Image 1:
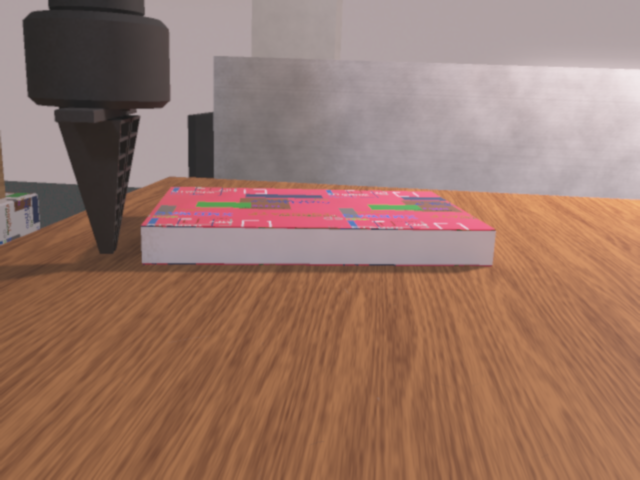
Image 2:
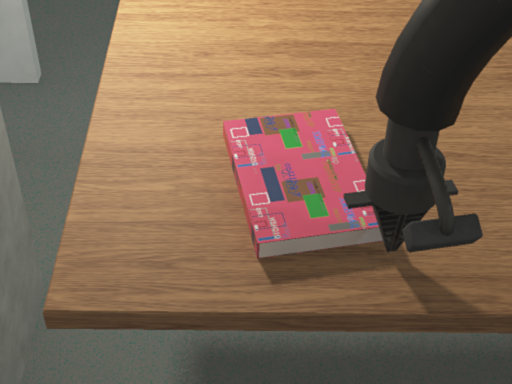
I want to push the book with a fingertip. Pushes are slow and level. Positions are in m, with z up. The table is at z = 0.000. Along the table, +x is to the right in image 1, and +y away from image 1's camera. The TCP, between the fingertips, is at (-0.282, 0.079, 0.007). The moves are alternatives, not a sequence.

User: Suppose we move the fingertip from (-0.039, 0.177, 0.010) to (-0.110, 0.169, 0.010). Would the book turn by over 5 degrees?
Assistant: No.

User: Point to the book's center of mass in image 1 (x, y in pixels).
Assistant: (312, 221)

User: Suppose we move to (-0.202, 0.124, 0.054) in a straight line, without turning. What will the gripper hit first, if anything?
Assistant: The book

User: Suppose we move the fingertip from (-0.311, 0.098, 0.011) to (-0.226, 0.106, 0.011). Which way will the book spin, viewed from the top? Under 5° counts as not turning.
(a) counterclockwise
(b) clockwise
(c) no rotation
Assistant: a
